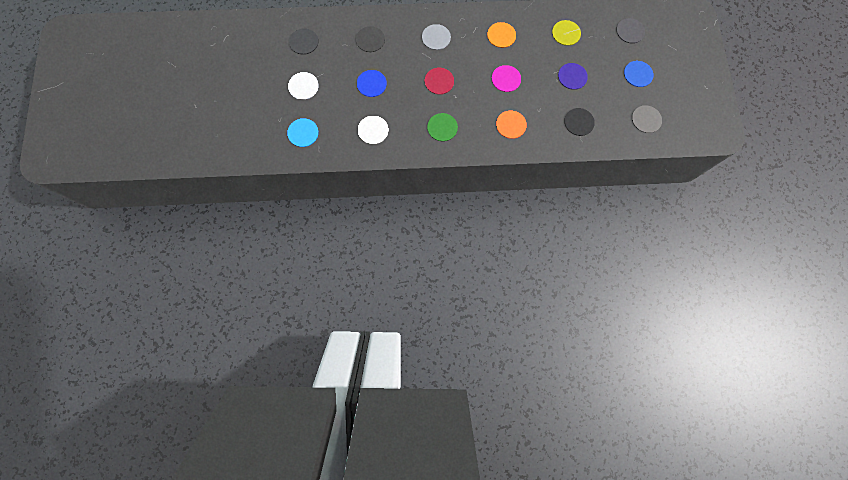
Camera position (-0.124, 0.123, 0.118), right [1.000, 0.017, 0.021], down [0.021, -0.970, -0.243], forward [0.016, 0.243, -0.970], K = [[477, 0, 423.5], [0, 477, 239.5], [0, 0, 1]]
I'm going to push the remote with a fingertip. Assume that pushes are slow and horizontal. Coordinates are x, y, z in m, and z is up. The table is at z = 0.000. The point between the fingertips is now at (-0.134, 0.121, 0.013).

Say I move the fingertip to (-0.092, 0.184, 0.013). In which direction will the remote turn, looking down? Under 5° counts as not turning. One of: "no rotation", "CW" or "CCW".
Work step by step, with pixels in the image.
The push goes from (366, 369) to (550, 106).
In the image, it goes mostly up.
The center of mass is at (390, 102). Projected to the push's height, it's at (389, 93).
The push's line passes right of the center of mass.
Pushing up, right of the center of mass, turns it counterclockwise.
Answer: CCW

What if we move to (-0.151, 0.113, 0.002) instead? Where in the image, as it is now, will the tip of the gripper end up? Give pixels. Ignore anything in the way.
(296, 400)

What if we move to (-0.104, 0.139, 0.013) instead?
(503, 285)
